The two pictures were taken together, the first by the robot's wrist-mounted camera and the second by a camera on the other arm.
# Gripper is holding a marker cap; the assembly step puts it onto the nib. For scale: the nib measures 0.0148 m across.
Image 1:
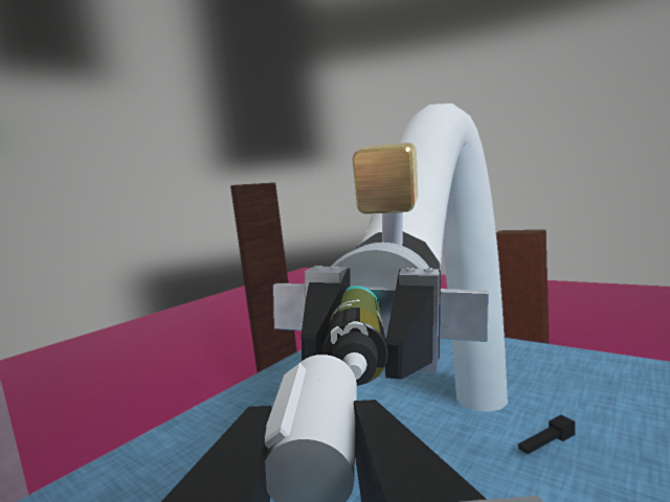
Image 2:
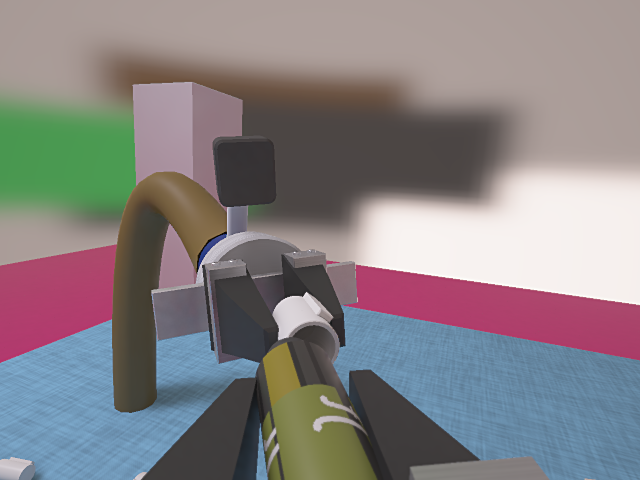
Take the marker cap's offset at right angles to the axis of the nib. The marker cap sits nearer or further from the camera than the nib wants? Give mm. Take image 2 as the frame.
Further, 5 mm.
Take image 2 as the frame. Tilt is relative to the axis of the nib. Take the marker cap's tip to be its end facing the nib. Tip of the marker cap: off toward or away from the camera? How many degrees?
Toward, 9°
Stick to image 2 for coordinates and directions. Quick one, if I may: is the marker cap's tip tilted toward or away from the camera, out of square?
Toward
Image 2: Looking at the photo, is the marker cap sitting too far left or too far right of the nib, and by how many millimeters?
Too far right, 8 mm
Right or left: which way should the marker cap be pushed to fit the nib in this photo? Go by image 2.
It should be pushed to the left.
